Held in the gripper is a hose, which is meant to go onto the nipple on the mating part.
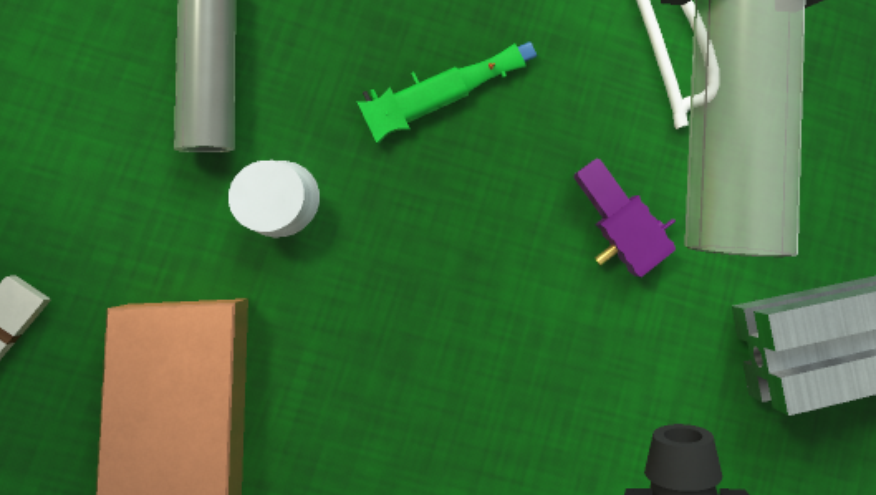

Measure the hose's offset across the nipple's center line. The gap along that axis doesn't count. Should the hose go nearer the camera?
No
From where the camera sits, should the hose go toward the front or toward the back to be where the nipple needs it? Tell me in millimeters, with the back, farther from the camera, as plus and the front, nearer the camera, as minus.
+2.7 mm
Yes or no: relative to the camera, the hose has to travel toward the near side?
No
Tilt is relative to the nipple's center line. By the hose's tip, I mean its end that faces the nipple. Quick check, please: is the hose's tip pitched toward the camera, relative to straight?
Yes
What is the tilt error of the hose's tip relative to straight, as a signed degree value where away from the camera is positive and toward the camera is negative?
-3°
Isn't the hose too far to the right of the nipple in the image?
Yes
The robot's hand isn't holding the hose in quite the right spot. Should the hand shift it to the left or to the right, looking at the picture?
It should shift it to the left.
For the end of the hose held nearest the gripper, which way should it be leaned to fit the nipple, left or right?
left
